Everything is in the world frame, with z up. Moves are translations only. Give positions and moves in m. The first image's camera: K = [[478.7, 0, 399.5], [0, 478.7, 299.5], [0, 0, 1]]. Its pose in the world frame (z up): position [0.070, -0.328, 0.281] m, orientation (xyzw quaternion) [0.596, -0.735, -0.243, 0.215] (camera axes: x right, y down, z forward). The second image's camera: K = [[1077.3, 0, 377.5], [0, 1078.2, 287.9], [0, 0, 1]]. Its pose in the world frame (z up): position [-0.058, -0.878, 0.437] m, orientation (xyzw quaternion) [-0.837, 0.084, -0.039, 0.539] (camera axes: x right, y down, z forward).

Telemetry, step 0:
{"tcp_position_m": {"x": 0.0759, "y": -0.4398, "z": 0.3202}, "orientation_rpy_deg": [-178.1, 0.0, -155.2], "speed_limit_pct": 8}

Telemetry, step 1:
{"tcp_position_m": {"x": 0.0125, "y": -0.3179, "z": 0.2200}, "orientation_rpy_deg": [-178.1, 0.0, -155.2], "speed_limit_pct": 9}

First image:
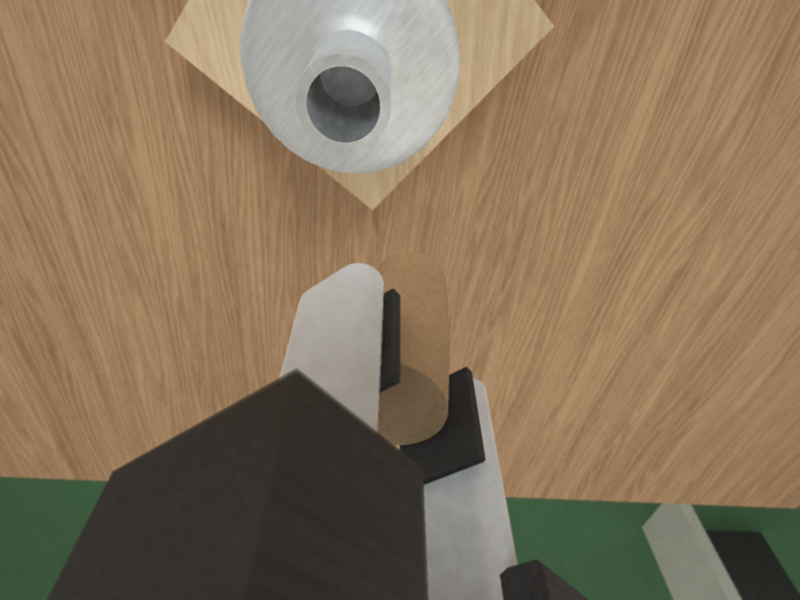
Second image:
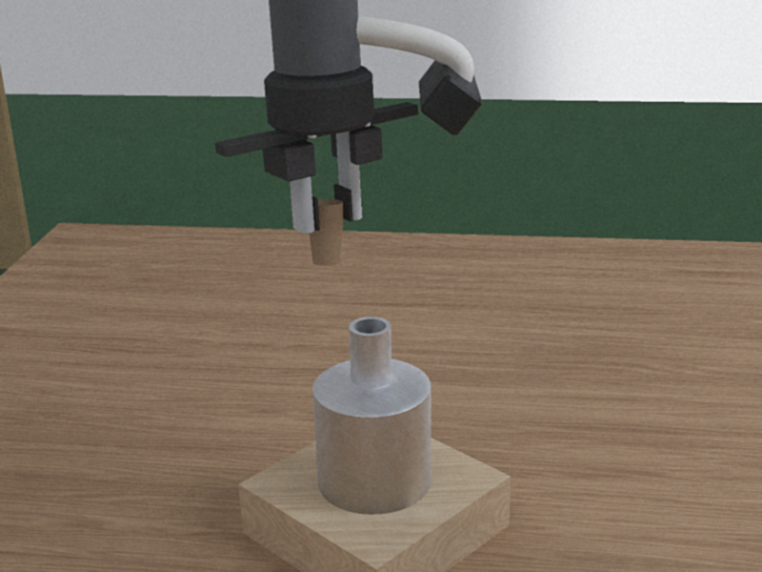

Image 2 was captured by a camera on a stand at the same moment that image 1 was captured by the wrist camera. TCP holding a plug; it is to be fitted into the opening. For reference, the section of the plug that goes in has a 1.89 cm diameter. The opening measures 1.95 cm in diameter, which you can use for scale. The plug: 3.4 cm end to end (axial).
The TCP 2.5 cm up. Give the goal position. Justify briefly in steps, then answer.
Now at {"x": 0.0125, "y": -0.3179, "z": 0.2200}
Move by {"x": 0.0000, "y": 0.0000, "z": 0.0250}
x: 0.0125 + 0.0000 = 0.0125
y: -0.3179 + 0.0000 = -0.3179
z: 0.2200 + 0.0250 = 0.2450
So: {"x": 0.0125, "y": -0.3179, "z": 0.2450}
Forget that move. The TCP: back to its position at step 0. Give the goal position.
{"x": 0.0759, "y": -0.4398, "z": 0.3202}
